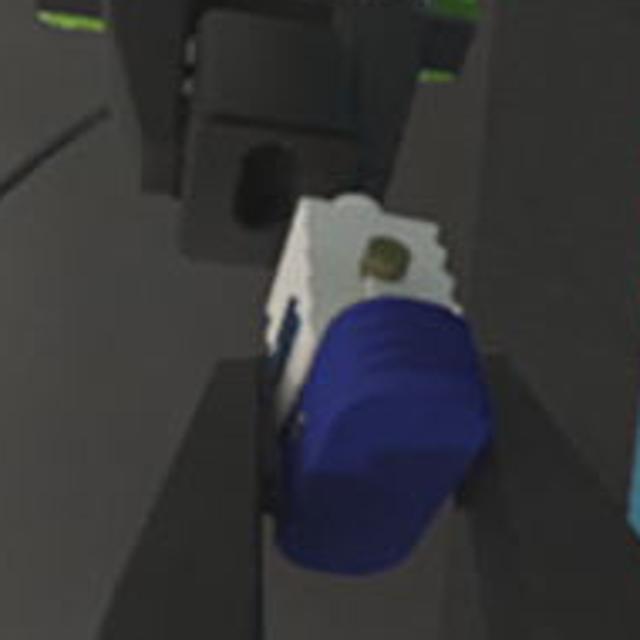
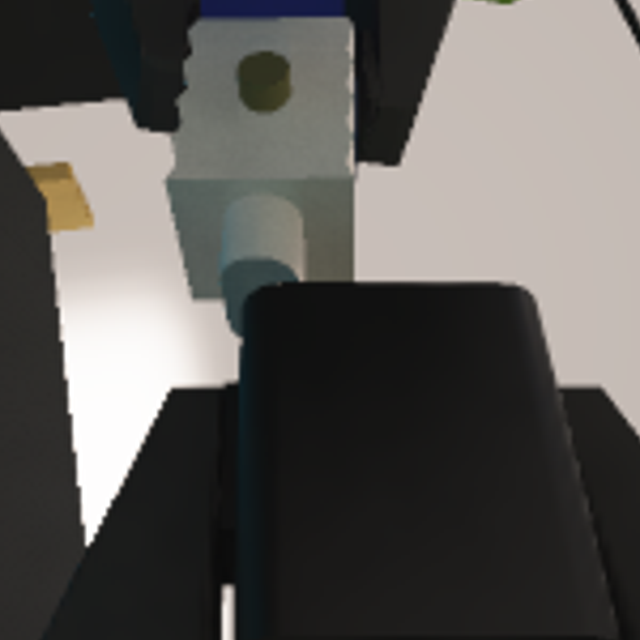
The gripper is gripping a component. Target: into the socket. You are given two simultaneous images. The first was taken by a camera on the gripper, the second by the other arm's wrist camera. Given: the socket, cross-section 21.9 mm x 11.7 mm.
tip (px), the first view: [345, 237]
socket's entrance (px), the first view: [268, 191]
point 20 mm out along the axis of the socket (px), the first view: [270, 258]
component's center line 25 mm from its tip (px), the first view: [354, 321]
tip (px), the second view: [262, 303]
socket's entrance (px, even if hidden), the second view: [381, 356]
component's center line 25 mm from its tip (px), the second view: [270, 171]
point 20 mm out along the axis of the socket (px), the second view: [371, 247]
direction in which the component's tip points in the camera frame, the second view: [-0.05, 0.81, -0.58]
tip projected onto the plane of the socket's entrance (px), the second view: [261, 362]
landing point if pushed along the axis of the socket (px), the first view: [340, 204]
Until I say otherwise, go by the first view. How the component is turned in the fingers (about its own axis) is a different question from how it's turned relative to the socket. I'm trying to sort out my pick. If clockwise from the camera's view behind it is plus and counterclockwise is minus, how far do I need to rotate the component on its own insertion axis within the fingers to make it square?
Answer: -14°
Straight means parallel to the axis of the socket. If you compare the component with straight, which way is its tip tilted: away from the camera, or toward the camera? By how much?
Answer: Away from the camera, 6 degrees
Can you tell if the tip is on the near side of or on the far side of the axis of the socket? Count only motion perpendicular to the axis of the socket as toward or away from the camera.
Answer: far side
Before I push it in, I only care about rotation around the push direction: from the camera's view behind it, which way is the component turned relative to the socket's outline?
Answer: Clockwise
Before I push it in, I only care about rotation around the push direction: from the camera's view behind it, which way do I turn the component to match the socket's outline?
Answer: Counterclockwise
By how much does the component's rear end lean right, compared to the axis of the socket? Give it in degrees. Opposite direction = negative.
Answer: -1
